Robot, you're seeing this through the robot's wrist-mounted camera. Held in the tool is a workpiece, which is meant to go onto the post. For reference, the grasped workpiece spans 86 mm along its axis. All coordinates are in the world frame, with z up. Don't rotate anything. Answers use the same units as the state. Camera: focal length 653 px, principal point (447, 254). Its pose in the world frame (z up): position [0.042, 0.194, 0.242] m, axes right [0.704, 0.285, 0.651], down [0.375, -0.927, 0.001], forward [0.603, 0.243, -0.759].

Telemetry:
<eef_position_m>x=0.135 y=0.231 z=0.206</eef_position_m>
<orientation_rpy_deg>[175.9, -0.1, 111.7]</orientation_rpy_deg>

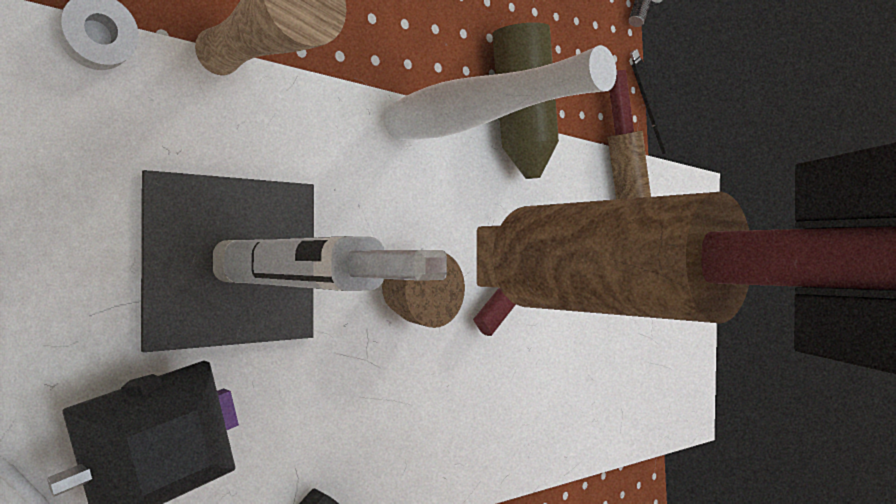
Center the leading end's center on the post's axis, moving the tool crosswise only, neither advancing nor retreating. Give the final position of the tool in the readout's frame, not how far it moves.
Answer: x=0.137 y=0.229 z=0.206

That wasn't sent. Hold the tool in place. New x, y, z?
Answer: x=0.135 y=0.231 z=0.206
